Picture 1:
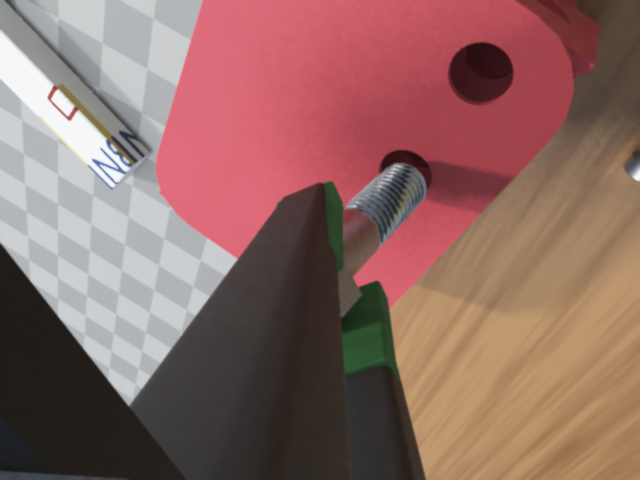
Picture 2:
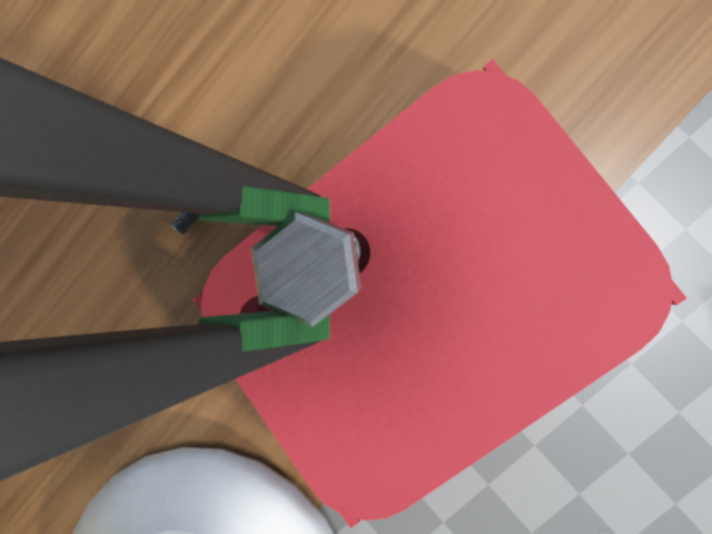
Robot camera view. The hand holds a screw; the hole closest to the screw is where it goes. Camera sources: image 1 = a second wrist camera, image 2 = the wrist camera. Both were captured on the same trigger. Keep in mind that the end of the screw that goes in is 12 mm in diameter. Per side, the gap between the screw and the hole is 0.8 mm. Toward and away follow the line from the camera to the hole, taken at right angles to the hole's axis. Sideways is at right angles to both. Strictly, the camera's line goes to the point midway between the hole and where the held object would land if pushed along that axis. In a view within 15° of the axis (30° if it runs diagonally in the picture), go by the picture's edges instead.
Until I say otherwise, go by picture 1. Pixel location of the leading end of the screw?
[404, 184]
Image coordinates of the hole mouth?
[405, 174]
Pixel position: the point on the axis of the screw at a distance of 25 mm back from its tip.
[355, 233]
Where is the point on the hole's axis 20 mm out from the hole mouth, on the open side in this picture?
[378, 217]
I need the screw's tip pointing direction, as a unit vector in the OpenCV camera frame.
[0.52, -0.49, 0.70]
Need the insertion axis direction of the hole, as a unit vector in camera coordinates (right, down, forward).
[0.40, -0.56, 0.72]
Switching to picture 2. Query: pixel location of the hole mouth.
[345, 252]
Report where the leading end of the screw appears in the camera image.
[338, 250]
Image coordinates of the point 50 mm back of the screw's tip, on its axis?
[303, 270]
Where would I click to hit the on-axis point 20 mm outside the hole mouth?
[327, 251]
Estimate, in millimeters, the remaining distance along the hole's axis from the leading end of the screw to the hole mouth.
4.2 mm
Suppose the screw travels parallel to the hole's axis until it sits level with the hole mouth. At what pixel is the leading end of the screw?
[341, 250]
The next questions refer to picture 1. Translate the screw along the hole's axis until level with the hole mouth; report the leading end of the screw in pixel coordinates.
[409, 176]
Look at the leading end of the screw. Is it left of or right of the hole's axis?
Right
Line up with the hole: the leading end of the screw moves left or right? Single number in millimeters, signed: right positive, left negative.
-1.2
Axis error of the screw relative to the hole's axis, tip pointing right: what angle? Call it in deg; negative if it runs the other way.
8
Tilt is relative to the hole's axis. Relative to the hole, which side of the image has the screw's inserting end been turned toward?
Right
